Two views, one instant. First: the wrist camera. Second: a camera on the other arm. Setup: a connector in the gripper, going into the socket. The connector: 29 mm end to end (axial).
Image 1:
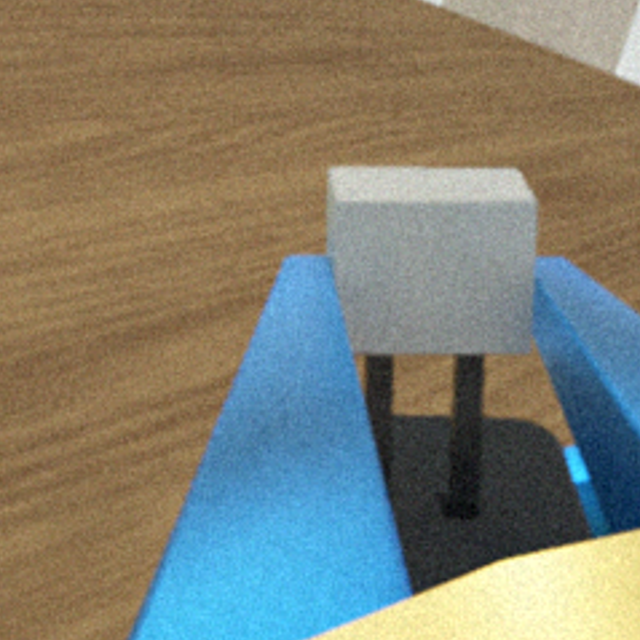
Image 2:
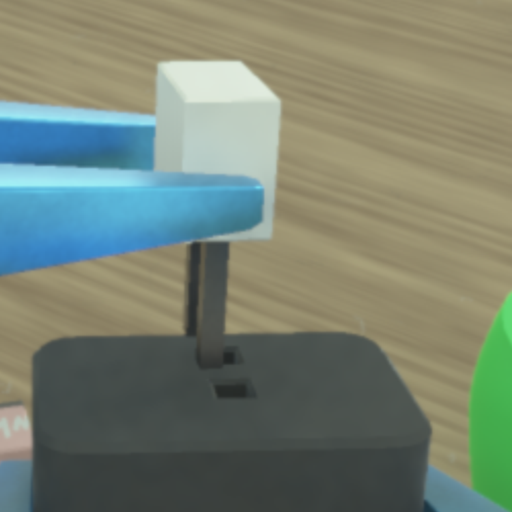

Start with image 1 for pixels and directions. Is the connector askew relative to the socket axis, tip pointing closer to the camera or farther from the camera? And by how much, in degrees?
Closer, 1°
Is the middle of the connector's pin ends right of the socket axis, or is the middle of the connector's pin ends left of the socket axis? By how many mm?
0 mm
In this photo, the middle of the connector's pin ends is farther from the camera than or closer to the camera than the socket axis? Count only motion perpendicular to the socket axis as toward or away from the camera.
Closer
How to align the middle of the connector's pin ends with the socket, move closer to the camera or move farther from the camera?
Farther
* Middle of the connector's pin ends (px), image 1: [419, 492]
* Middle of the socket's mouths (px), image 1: [417, 504]
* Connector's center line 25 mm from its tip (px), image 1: [427, 230]
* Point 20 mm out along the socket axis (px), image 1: [423, 303]
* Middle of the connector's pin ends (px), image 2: [201, 347]
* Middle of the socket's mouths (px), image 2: [226, 371]
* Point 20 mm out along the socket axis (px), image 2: [234, 195]
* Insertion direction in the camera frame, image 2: [0.01, 0.93, 0.36]
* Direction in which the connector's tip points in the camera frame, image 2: [0.00, 0.93, 0.35]
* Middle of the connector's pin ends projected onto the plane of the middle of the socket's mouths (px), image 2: [201, 371]
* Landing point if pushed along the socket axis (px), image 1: [419, 520]
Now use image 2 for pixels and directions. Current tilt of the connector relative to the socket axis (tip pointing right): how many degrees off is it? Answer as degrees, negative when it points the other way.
-1
